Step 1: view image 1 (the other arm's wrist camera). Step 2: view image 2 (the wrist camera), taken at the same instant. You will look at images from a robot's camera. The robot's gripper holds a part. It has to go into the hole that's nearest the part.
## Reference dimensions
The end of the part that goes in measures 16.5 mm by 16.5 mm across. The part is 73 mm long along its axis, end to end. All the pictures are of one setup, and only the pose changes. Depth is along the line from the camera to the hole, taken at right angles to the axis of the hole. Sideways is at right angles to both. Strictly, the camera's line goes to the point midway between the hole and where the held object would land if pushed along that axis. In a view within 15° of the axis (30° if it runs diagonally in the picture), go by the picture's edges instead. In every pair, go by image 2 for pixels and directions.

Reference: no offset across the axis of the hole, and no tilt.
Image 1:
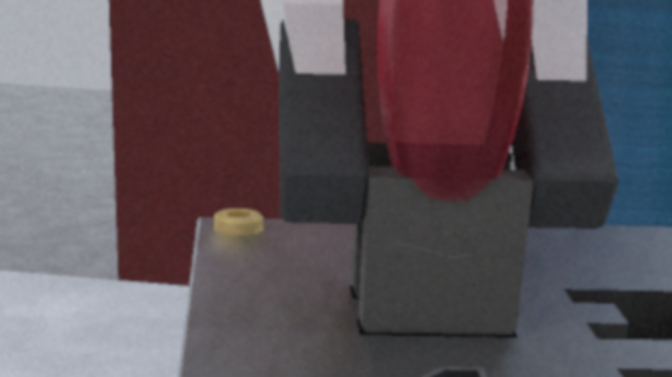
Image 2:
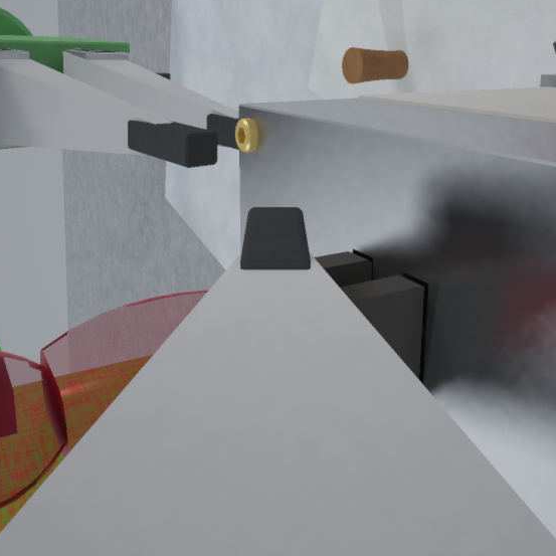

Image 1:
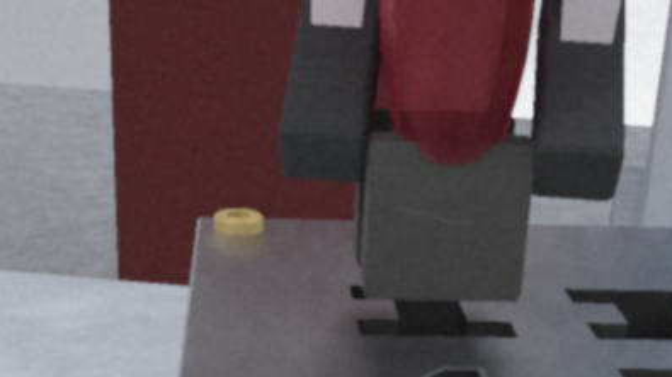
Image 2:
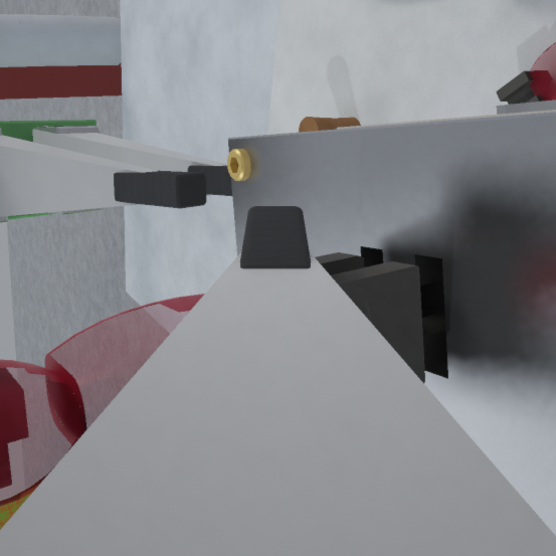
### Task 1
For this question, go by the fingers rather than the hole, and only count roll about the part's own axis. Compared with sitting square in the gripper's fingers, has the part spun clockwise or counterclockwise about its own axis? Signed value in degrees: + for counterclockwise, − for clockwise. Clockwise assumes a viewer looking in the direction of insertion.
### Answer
9
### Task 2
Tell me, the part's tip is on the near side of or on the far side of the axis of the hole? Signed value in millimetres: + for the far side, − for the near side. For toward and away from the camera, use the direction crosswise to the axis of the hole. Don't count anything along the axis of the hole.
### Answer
0.0
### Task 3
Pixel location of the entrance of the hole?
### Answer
(401, 308)
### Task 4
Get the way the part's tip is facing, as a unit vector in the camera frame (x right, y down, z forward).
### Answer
[0.83, -0.11, 0.54]

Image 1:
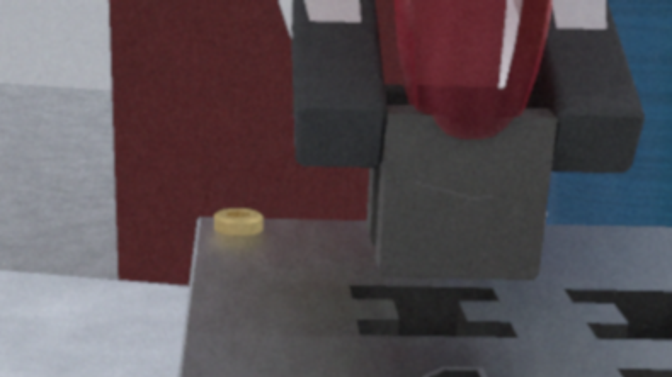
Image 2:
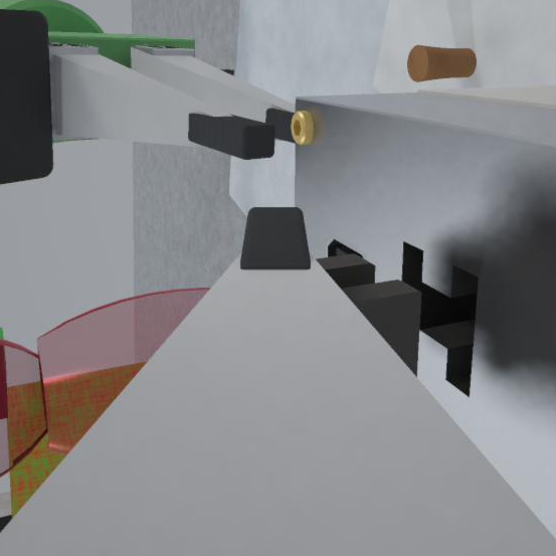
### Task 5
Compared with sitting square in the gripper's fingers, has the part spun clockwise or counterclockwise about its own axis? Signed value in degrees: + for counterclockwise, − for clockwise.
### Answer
0
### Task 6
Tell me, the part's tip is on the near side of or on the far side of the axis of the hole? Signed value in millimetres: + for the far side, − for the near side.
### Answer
2.2
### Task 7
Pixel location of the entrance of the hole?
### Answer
(434, 314)
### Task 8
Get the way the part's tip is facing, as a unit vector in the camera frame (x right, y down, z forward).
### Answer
[0.92, -0.09, 0.38]

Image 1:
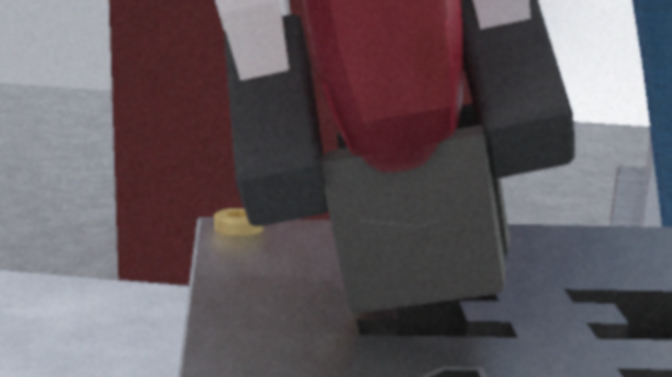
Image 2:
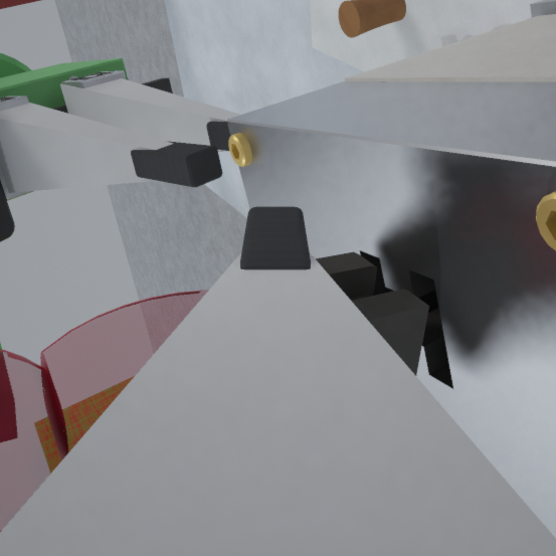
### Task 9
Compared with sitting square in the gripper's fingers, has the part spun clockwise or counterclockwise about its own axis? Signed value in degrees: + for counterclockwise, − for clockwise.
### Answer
-9
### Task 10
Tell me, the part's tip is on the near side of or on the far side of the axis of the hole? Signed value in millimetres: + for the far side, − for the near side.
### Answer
0.1
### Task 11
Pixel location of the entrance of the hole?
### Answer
(404, 316)
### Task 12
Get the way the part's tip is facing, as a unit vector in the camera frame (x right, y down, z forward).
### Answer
[0.88, -0.11, 0.47]

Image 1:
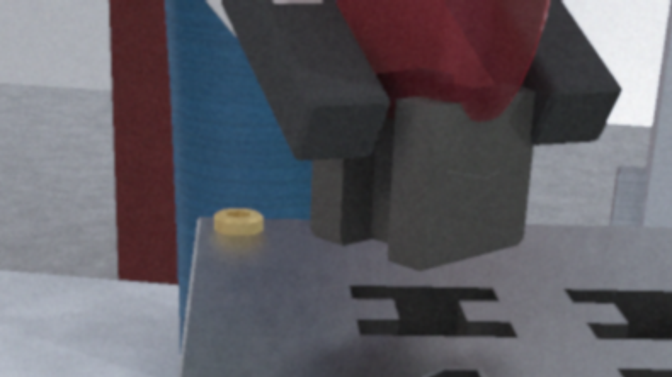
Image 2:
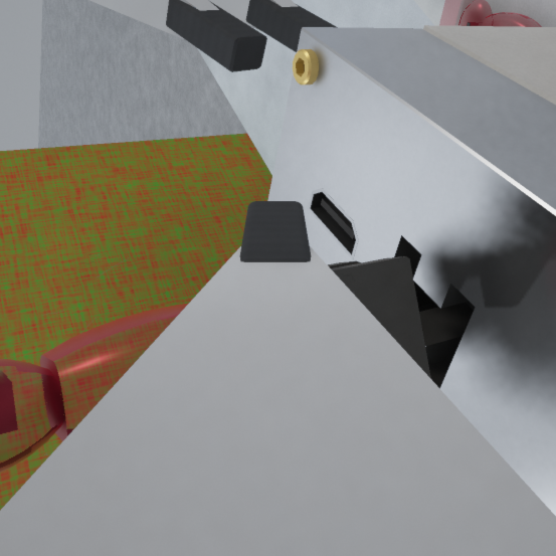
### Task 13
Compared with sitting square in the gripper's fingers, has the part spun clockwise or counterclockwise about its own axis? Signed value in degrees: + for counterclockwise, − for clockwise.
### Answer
20
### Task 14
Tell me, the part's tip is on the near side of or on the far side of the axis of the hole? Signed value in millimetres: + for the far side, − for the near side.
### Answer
-2.0
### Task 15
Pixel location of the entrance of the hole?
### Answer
(419, 312)
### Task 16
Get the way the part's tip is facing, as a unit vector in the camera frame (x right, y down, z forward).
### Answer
[0.88, -0.11, 0.47]
